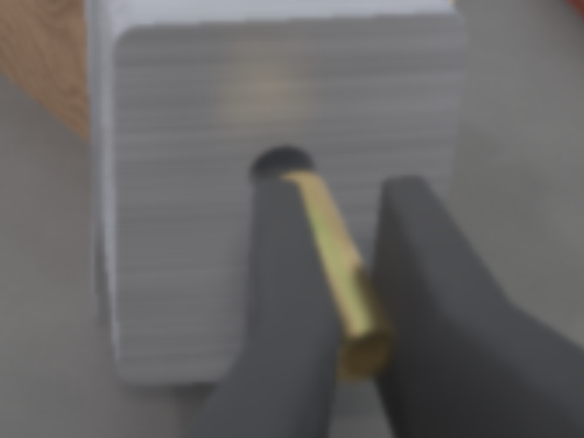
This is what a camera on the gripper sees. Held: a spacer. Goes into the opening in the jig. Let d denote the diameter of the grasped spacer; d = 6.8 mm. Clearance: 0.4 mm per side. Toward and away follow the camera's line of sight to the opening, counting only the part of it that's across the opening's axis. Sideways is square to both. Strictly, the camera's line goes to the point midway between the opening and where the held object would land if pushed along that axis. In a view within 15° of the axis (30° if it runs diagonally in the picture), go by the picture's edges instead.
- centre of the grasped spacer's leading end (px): (294, 199)
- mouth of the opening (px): (282, 176)
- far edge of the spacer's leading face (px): (302, 222)
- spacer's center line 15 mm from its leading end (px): (338, 299)
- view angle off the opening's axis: 33°

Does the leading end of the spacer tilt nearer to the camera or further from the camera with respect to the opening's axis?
nearer

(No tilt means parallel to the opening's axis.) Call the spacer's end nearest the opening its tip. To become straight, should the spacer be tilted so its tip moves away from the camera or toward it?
It should be tilted so its tip moves away from the camera.

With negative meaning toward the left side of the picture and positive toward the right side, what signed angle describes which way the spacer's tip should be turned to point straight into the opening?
+3°

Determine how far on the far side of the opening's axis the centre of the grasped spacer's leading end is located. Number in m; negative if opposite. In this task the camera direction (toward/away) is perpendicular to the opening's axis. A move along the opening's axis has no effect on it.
-0.0011

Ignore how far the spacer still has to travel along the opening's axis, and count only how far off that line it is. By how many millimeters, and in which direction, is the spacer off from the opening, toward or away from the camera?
1.1 mm toward the camera
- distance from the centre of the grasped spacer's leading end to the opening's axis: 0.0012 m
